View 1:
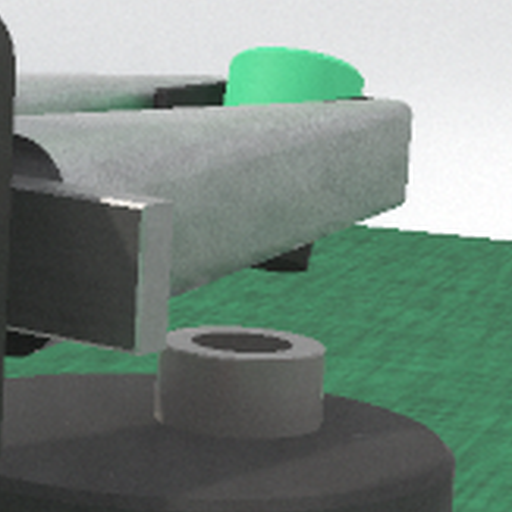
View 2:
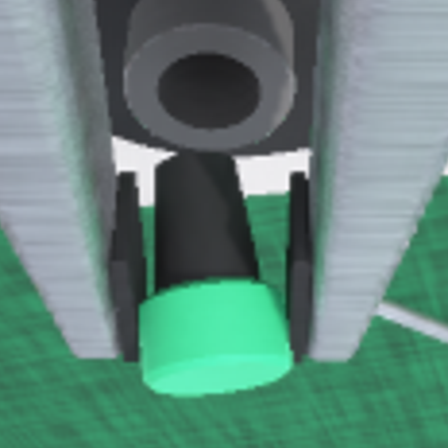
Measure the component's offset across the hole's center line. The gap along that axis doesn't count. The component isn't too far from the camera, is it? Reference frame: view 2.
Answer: Yes, it is.
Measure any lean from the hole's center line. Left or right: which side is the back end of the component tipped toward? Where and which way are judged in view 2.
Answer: Right
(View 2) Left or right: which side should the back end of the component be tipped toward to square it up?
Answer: Left
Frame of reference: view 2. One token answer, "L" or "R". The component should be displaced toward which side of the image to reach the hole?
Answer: R
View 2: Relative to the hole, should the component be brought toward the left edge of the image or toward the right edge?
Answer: It should be brought toward the right edge.
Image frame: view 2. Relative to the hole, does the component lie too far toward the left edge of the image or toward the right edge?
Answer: It lies too far toward the left edge.
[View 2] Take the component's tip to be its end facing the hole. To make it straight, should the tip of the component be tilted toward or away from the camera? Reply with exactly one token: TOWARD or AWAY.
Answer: AWAY
